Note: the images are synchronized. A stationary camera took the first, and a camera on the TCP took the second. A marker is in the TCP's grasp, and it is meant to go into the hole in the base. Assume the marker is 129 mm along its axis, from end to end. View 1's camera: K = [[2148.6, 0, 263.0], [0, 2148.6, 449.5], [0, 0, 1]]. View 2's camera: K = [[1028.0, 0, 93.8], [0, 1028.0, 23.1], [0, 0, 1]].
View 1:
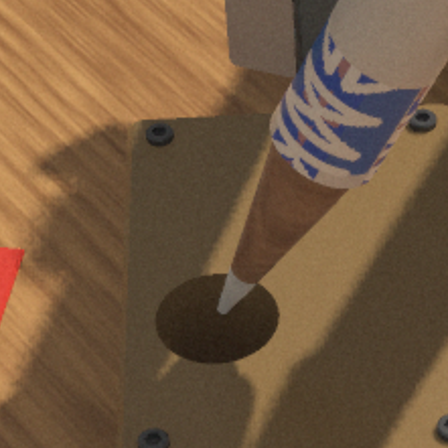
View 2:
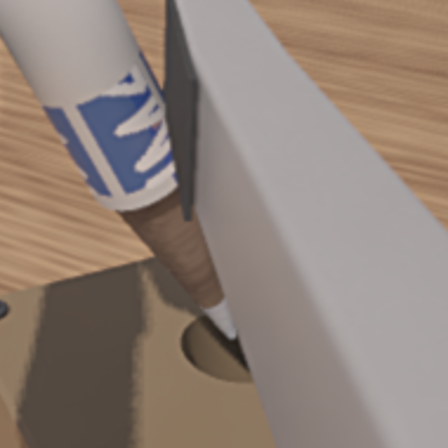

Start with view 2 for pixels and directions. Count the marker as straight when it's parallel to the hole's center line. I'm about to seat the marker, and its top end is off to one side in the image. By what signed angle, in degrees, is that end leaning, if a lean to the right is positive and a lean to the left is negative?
-23°

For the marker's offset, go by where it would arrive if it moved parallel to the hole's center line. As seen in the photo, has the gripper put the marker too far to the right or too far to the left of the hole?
It has put it too far to the left.

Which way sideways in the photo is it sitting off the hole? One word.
left

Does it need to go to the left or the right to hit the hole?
right

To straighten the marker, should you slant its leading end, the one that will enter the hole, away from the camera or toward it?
toward

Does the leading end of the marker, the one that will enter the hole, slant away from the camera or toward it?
away
